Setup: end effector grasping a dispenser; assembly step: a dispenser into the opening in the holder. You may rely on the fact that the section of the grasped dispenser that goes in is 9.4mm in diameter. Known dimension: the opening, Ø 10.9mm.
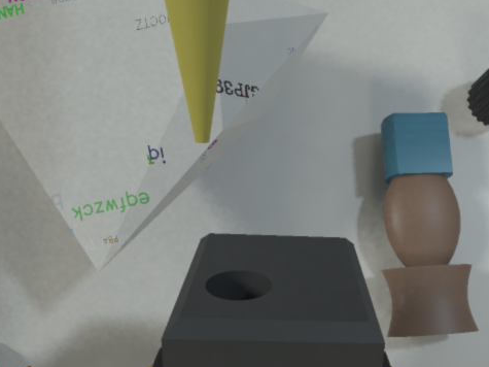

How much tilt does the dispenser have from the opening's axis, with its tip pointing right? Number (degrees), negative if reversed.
1
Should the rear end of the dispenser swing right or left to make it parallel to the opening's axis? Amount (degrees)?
1° right
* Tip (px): [202, 141]
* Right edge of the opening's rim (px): [271, 283]
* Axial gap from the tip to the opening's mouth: 0.025 m
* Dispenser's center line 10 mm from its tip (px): [199, 62]
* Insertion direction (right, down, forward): [-0.05, 0.92, 0.39]
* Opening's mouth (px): [238, 284]
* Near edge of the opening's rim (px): [240, 300]
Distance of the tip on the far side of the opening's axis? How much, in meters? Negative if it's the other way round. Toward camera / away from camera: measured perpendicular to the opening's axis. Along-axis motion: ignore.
-0.006
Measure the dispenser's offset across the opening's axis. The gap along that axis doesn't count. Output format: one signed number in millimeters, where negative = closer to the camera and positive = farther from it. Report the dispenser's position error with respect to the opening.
-6
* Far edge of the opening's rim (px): [237, 270]
